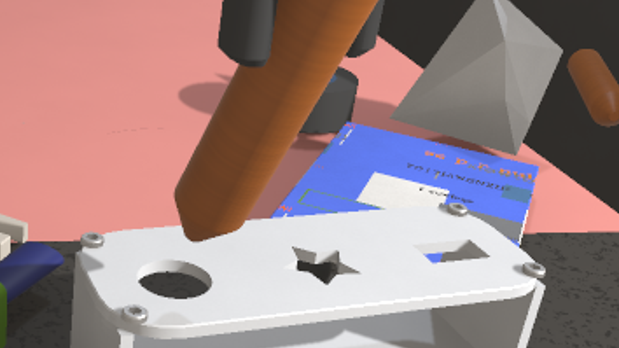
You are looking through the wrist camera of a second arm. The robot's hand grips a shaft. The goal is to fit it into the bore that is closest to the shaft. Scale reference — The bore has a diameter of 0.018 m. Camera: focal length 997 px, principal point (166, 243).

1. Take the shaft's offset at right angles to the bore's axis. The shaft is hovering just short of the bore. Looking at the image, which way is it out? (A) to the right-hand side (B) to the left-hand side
A
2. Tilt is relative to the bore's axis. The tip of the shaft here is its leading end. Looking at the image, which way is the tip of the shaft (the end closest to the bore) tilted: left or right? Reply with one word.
left
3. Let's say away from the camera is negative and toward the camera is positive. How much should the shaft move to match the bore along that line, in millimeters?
-4 mm
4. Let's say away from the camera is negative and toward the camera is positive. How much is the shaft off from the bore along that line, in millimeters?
+4 mm
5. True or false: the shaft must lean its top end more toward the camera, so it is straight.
False
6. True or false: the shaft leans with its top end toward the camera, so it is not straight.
True
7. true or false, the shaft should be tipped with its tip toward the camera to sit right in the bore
true
